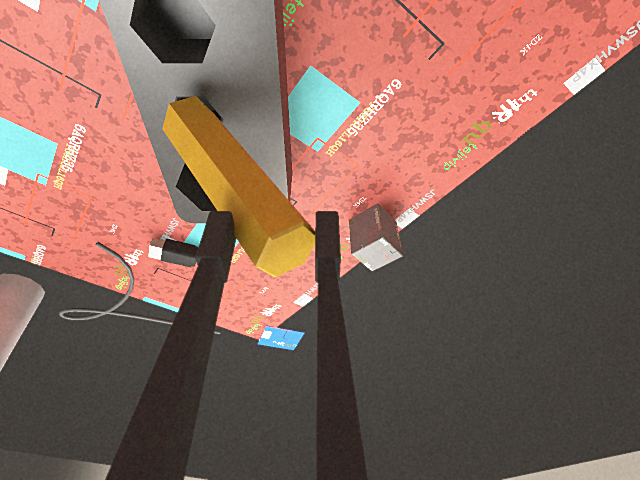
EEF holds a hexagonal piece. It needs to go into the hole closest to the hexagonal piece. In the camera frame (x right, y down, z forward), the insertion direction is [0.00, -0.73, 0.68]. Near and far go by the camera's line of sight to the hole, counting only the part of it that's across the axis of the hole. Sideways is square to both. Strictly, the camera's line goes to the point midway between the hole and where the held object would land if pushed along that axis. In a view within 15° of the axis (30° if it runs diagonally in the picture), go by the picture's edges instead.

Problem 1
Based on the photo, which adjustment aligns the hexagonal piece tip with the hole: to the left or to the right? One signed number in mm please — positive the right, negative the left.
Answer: 4.2
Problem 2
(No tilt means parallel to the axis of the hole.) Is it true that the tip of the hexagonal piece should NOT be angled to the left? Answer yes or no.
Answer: yes
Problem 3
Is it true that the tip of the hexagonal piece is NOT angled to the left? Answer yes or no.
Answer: no
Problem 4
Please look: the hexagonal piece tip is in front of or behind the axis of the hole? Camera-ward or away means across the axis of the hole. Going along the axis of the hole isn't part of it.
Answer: In front
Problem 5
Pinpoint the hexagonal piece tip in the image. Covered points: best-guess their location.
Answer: [187, 119]
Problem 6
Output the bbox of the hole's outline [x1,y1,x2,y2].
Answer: [171, 97, 221, 138]
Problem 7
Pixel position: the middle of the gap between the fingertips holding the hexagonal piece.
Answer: [275, 224]
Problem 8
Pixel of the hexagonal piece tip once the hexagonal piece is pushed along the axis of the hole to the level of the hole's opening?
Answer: [194, 105]
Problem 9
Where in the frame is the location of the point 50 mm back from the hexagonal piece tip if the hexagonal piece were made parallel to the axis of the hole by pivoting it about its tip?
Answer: [164, 171]
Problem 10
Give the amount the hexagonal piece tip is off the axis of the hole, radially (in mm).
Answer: 9.2 mm
